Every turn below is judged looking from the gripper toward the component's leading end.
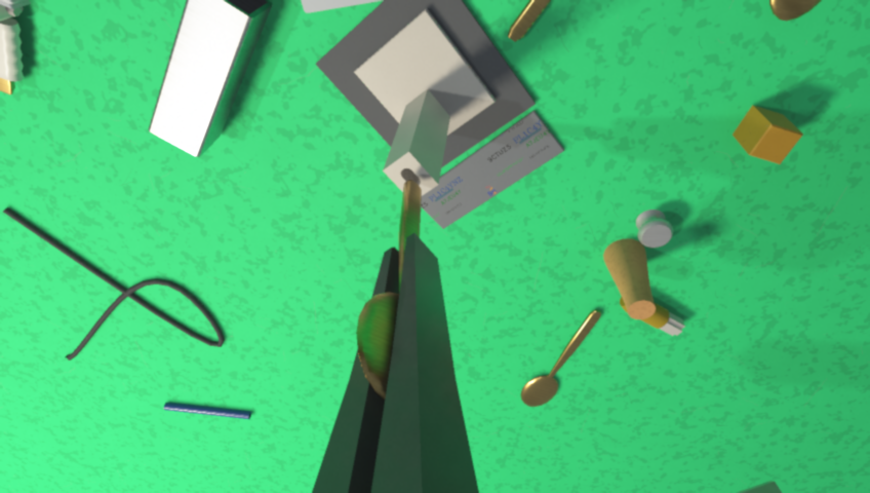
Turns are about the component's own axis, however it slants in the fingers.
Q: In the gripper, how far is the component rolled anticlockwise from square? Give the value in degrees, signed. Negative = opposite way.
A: 16

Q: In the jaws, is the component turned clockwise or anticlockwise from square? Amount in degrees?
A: 16° anticlockwise
